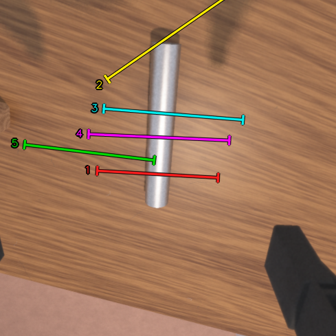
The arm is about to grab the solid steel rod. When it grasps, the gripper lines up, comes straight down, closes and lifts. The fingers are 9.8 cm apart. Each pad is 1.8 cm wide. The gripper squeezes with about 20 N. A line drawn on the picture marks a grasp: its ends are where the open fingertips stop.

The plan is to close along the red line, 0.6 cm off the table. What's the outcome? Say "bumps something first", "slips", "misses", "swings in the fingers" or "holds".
holds
